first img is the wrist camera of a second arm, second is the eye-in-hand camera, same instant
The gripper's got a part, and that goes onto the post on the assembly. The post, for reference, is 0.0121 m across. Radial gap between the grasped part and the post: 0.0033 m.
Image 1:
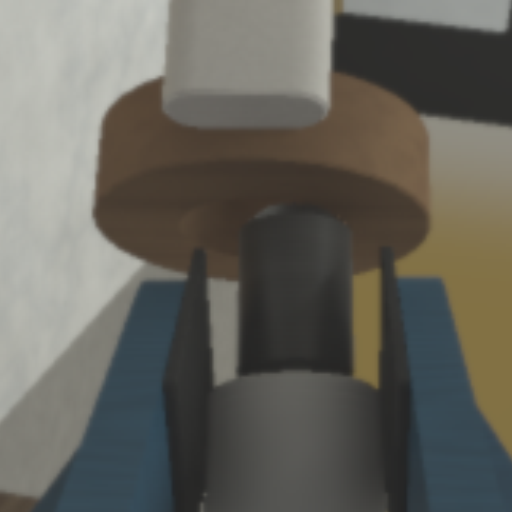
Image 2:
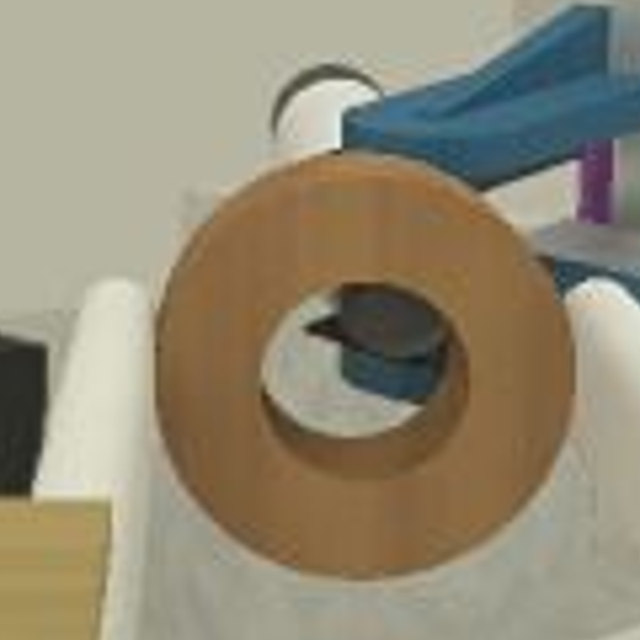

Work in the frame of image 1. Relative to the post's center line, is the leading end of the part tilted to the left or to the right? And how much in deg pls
1° left
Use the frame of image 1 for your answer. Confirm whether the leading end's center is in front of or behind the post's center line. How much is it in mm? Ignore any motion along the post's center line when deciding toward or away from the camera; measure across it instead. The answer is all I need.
4.9 mm behind
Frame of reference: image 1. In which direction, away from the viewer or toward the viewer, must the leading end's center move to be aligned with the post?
Toward
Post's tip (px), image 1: (295, 218)
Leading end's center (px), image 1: (263, 230)
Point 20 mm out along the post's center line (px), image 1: (295, 59)
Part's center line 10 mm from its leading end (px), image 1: (265, 150)
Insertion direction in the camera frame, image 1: [0.01, 0.93, -0.37]
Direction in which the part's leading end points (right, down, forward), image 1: [-0.01, 0.93, -0.36]
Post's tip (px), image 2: (402, 304)
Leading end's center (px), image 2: (352, 344)
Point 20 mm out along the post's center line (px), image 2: (433, 383)
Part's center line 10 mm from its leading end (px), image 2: (365, 381)
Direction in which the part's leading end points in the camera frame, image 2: [-0.02, -0.17, 0.98]
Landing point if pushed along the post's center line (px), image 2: (351, 341)
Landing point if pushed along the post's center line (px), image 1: (263, 235)
